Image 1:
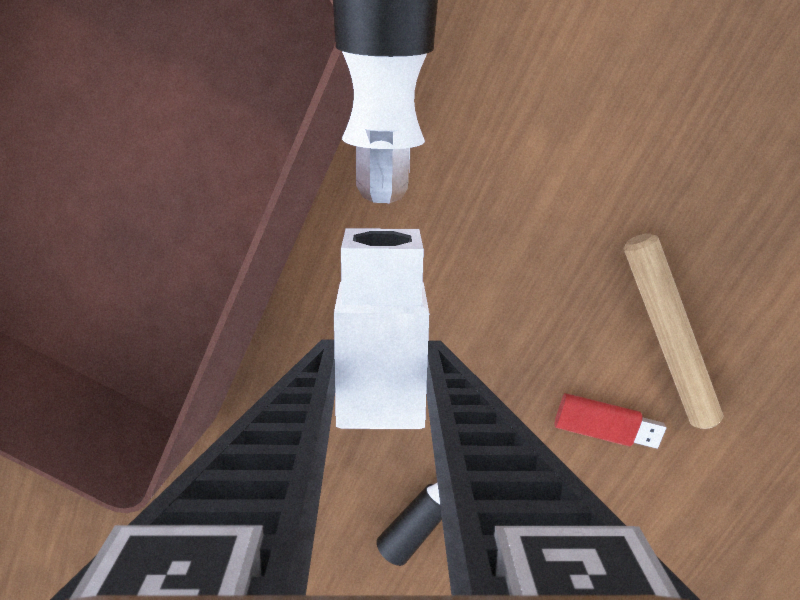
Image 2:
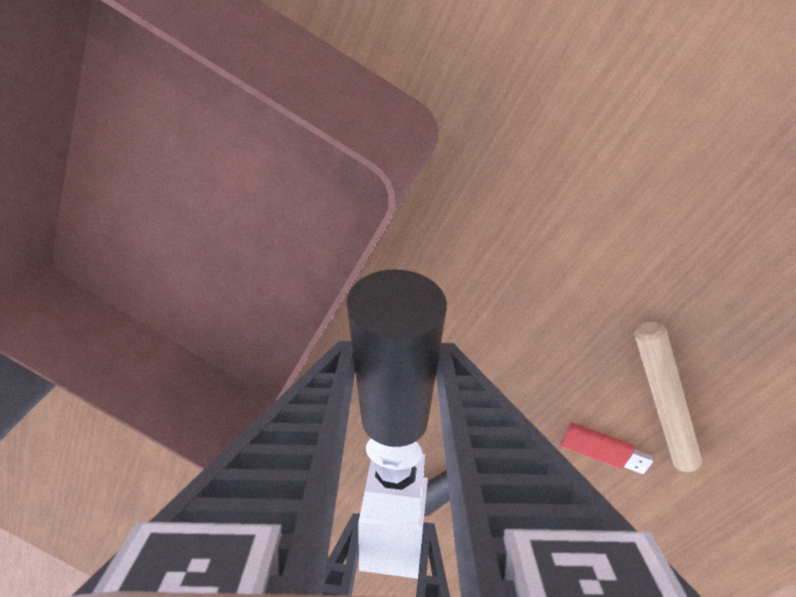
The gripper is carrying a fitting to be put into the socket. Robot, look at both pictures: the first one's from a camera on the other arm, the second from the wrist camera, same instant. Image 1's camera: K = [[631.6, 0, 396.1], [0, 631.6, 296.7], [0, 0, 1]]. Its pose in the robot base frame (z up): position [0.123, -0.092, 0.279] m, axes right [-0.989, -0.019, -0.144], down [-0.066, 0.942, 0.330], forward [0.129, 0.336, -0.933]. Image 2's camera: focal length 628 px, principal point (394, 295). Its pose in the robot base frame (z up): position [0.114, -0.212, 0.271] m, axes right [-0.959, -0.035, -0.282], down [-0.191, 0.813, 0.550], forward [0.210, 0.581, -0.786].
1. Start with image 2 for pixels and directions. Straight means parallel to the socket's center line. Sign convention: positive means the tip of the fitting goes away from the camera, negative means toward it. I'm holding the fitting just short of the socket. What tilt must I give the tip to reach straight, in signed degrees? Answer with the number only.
-11.7
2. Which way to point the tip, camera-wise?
Toward the camera.
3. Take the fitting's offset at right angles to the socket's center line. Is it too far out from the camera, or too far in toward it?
Too far in toward the camera, 7.5 mm.
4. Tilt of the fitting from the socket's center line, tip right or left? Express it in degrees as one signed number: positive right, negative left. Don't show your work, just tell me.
0.8
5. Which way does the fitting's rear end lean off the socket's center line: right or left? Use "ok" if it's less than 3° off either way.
ok
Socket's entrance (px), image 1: (382, 238)
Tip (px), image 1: (382, 195)
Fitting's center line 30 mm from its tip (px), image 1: (384, 27)
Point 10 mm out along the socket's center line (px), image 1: (382, 190)
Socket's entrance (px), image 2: (395, 472)
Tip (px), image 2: (393, 469)
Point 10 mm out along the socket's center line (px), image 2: (397, 450)
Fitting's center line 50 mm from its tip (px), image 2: (395, 364)
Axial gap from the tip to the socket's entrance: 10.4 mm
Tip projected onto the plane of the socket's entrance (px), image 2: (392, 493)
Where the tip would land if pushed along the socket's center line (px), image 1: (382, 247)
